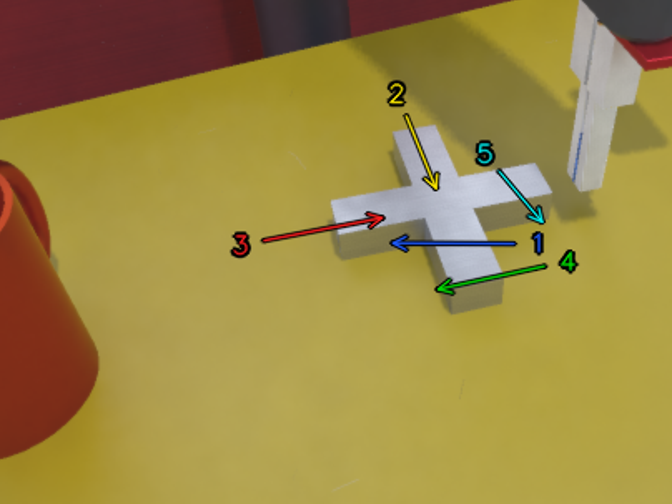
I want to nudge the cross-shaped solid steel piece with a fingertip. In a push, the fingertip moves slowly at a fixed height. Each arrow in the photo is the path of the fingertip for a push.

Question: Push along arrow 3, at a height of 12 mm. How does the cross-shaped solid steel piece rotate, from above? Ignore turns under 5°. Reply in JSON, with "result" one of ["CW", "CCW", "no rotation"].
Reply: {"result": "no rotation"}
